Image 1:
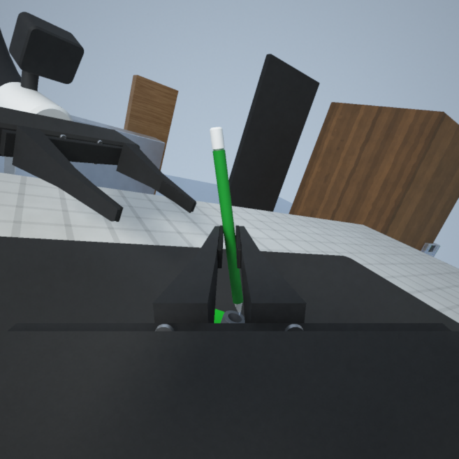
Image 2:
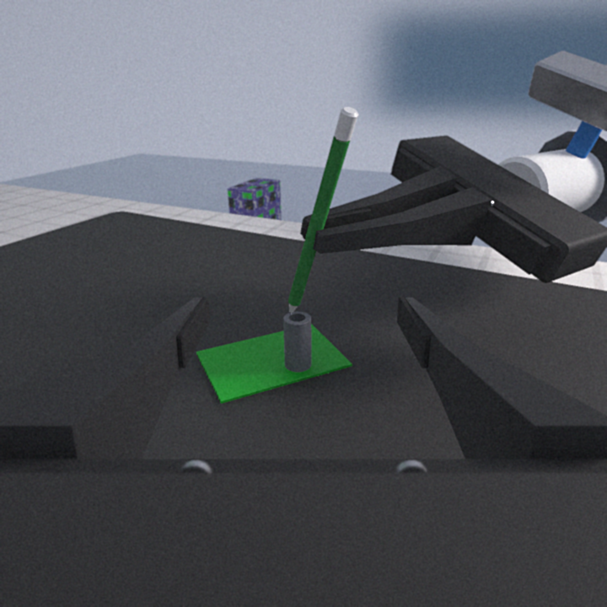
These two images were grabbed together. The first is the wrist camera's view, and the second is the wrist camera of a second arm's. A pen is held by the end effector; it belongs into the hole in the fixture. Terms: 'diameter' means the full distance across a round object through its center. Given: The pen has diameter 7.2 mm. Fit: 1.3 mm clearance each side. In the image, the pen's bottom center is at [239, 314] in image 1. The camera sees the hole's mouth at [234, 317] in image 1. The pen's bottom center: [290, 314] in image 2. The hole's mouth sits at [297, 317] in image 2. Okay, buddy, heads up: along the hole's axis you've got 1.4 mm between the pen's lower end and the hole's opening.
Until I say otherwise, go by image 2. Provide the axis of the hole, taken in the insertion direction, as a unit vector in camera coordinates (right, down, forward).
[0.01, 0.90, 0.44]
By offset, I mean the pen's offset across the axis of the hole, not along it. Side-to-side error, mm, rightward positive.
-4 mm
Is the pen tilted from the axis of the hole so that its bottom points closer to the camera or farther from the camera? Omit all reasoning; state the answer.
farther
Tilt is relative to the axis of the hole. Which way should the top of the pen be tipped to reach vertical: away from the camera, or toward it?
away
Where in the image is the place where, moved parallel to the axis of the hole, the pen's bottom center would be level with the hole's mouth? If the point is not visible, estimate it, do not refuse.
[290, 316]
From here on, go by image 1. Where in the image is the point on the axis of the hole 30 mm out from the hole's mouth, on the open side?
[248, 280]
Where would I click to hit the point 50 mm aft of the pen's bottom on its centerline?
[231, 249]
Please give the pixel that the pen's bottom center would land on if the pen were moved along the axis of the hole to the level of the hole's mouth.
[239, 316]
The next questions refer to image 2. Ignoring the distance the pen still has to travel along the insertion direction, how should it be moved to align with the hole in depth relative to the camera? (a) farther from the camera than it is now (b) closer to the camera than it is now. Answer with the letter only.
b
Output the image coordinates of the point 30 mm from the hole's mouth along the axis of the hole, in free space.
[296, 270]
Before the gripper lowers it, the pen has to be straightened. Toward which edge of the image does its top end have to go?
Left
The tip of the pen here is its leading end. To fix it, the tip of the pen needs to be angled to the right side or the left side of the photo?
It needs to be angled to the right side.
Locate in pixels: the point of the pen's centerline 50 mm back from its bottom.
[309, 250]
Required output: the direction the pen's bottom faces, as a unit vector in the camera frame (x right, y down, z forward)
[-0.21, 0.67, 0.71]
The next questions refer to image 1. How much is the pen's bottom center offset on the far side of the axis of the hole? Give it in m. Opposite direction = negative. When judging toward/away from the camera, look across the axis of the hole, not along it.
0.003
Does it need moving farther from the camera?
No.
